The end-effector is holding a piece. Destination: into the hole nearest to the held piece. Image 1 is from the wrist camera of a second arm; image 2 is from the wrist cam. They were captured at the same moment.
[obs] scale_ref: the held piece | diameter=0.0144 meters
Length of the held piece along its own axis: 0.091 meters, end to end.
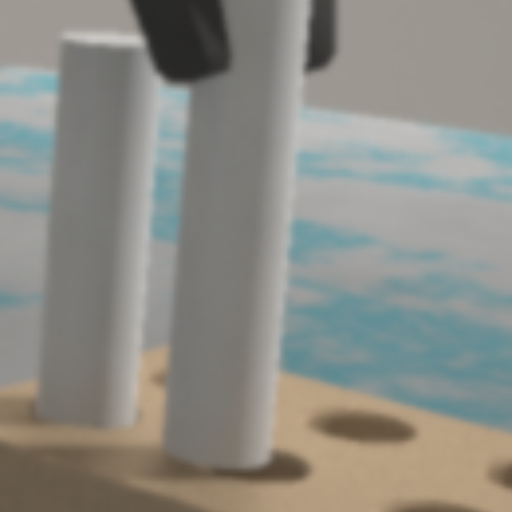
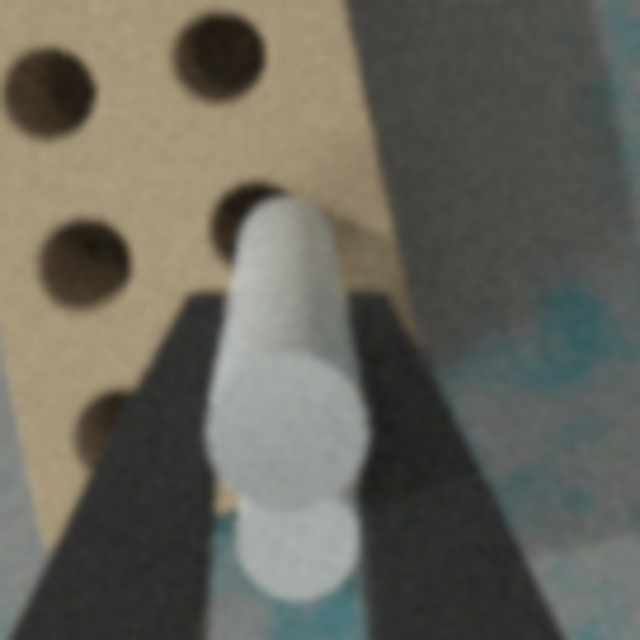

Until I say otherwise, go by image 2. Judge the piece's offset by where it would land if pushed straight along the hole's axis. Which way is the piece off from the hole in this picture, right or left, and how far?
Right, 4.6 mm
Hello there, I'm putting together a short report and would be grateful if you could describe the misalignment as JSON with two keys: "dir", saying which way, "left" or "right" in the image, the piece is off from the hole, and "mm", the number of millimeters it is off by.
{"dir": "right", "mm": 4.6}
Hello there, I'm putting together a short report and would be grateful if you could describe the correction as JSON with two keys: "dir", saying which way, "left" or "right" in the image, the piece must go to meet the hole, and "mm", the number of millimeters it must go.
{"dir": "left", "mm": 4.6}
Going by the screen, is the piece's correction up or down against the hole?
The correction is up on the screen.
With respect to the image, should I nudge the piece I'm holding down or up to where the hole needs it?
up
